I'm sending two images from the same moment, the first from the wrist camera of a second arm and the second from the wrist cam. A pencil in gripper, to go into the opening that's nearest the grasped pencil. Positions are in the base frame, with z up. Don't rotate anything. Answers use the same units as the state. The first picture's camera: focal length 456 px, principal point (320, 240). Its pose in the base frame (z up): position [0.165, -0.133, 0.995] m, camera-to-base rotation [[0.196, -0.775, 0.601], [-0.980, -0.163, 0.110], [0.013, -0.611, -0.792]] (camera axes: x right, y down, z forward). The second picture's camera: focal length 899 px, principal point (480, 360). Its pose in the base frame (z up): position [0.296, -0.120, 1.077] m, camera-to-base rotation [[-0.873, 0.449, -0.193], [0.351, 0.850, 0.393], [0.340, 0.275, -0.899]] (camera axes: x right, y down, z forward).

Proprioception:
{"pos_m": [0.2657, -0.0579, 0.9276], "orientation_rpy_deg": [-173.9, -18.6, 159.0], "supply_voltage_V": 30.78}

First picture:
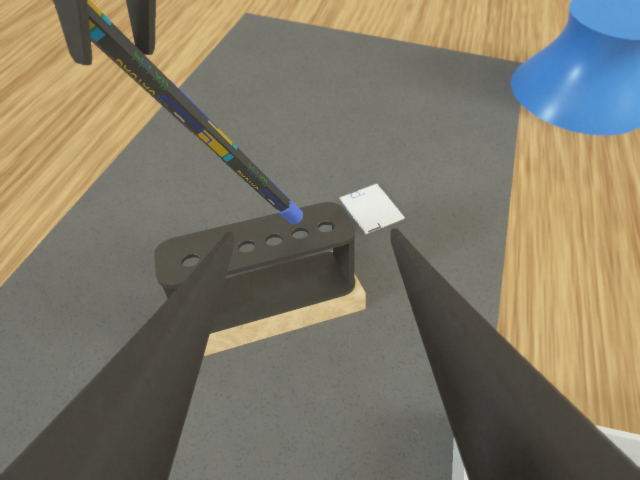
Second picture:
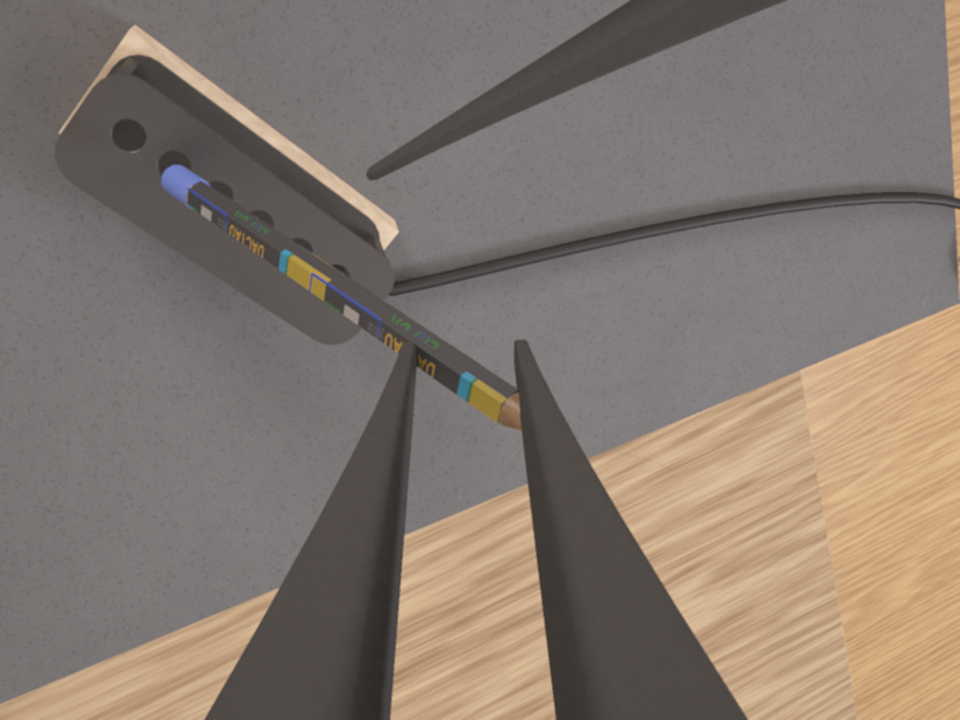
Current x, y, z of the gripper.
[0.2657, -0.0579, 0.9276]
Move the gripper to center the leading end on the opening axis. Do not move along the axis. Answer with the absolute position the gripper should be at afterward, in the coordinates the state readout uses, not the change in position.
[0.2662, -0.0586, 0.9276]
